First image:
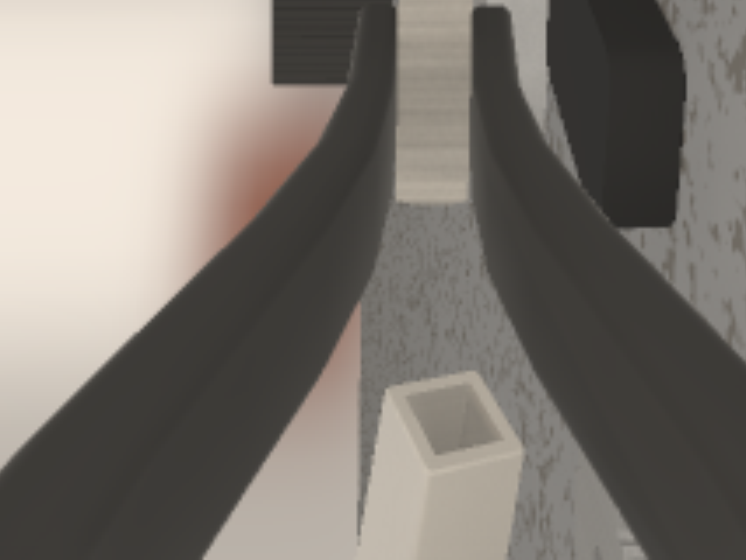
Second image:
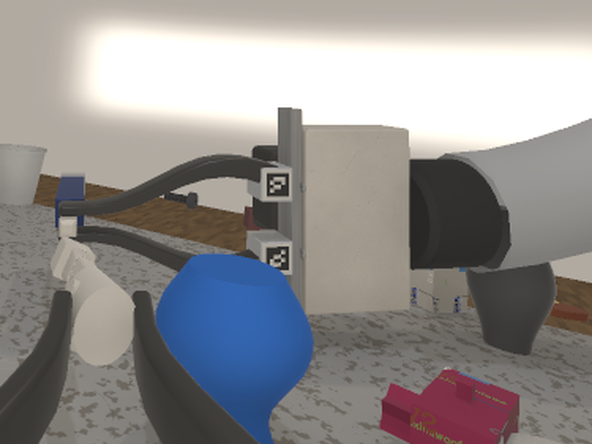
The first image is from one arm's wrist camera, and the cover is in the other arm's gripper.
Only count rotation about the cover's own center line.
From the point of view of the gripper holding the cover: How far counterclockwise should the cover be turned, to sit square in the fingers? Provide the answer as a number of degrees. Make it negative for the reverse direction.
24
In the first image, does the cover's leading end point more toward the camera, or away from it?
toward
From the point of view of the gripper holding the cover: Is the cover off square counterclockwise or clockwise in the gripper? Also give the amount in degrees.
clockwise, 24°
